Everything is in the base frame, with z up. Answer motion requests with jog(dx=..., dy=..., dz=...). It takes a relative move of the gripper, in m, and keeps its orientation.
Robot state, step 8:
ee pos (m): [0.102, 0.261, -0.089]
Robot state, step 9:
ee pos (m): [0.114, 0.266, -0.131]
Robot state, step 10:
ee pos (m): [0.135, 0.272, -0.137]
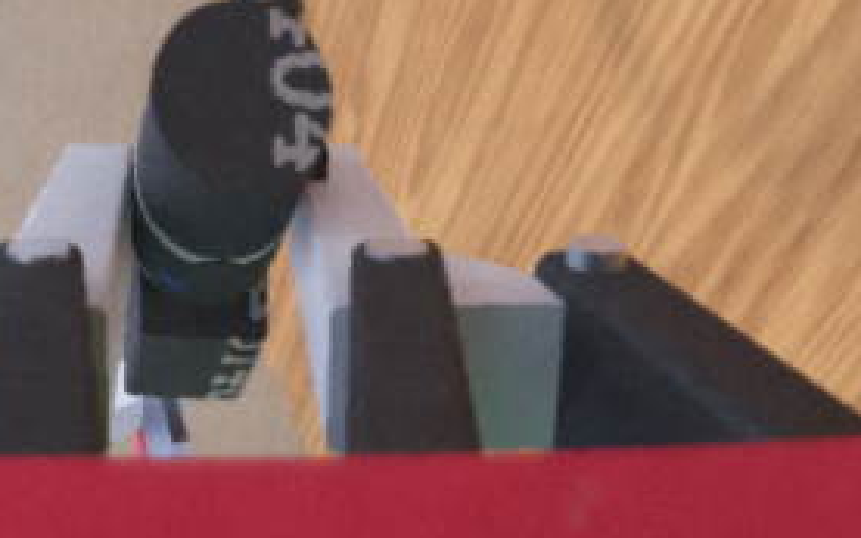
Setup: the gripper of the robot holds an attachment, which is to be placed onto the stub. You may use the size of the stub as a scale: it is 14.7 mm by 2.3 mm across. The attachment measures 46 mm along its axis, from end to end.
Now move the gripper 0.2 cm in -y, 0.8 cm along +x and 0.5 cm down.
jog(dx=0.008, dy=-0.002, dz=-0.005)
